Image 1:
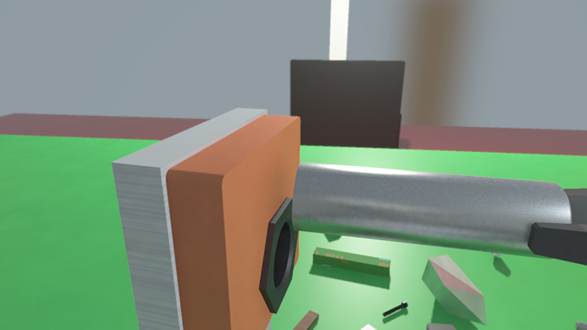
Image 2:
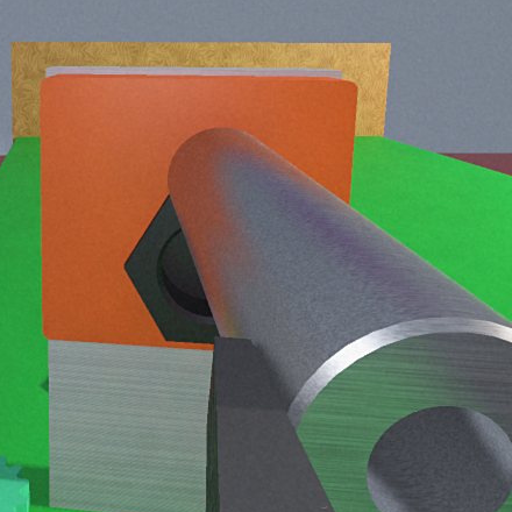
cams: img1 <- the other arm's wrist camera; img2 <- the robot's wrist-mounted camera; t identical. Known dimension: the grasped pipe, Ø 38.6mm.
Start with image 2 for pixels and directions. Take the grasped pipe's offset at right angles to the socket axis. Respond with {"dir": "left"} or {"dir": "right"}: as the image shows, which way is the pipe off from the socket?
{"dir": "right"}
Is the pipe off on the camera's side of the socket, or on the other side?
the camera's side
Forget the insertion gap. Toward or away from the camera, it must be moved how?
Away from the camera
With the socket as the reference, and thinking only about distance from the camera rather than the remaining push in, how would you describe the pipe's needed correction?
Further from the camera
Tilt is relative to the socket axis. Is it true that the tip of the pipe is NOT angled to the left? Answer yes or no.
no
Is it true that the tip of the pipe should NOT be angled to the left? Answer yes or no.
yes
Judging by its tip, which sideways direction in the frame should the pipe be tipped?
Right
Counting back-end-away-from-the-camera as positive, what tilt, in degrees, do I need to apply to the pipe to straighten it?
-2 degrees
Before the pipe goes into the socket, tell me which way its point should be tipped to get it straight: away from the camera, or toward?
Away
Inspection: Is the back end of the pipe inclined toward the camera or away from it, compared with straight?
The back end is inclined 2° away from the camera.
